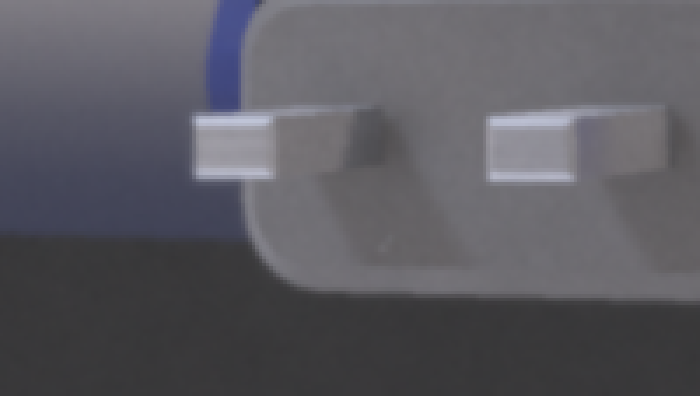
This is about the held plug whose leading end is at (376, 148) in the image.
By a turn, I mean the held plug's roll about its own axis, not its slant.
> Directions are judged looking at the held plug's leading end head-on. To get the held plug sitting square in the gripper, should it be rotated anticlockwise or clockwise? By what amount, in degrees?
clockwise, 6.0°

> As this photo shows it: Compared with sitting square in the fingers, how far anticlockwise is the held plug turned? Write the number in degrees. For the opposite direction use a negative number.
6.0

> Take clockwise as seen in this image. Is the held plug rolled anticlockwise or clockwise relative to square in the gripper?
anticlockwise

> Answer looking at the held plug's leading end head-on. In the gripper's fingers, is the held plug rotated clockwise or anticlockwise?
anticlockwise
